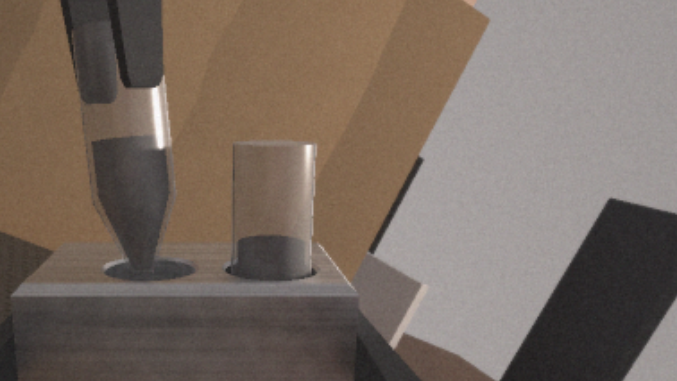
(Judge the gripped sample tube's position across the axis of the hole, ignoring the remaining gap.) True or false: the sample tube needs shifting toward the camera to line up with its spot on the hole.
False
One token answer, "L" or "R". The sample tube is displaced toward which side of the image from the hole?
L
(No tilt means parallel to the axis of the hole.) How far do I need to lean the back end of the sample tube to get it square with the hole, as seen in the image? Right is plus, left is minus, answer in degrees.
5°
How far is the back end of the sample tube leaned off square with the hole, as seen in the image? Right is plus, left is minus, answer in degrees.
-5°
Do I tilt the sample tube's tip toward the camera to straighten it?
No.
